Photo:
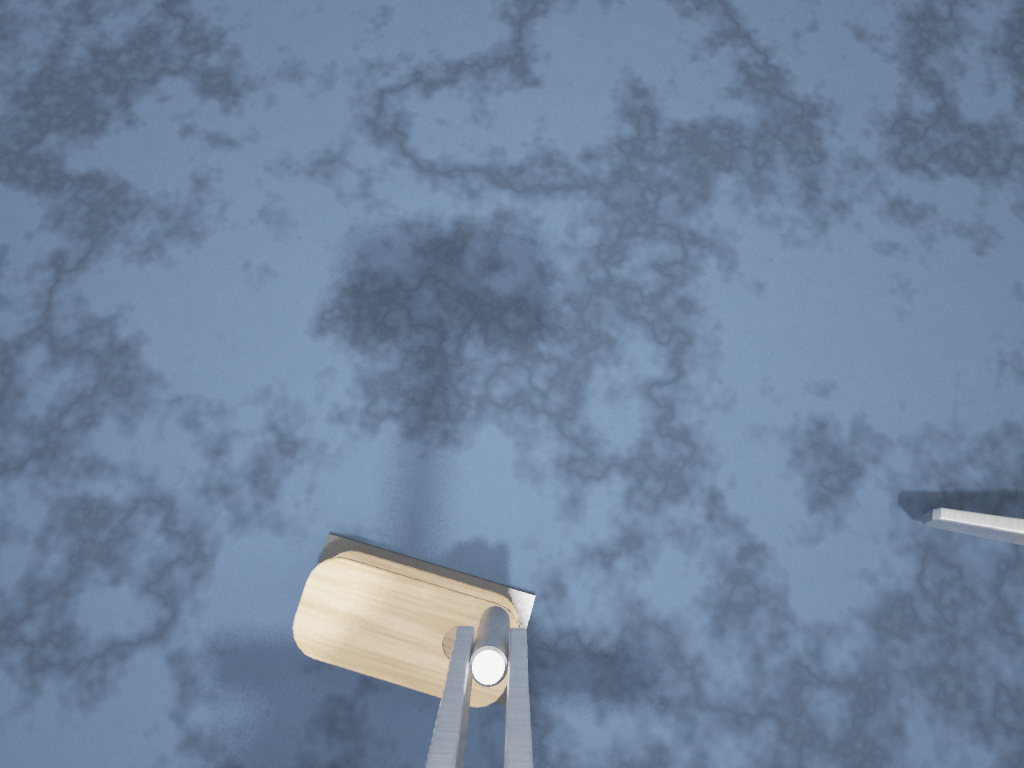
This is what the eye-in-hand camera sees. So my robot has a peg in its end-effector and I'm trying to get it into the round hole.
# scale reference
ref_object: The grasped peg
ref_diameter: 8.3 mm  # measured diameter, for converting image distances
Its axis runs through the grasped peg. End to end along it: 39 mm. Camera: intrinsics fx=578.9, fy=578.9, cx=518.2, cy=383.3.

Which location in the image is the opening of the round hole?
(460, 644)
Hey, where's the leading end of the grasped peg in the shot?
(495, 621)
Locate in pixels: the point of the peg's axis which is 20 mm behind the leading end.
(492, 641)
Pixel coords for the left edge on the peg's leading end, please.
(482, 621)
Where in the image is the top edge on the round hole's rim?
(460, 625)
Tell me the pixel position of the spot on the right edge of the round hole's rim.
(477, 644)
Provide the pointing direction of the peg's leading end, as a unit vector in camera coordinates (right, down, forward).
[0.00, 0.15, 0.99]
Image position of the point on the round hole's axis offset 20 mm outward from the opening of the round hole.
(452, 667)
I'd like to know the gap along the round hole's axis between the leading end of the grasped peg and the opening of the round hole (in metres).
0.0024
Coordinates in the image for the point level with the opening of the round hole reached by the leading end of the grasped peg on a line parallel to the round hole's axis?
(495, 618)
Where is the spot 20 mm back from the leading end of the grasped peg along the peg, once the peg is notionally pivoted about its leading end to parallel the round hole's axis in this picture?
(492, 641)
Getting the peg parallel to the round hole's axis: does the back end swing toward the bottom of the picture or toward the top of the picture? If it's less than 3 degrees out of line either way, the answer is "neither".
neither
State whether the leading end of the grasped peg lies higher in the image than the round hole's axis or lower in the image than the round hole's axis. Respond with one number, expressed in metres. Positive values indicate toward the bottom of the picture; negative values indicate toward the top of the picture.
-0.0068
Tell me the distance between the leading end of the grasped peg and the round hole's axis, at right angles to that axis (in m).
0.0121
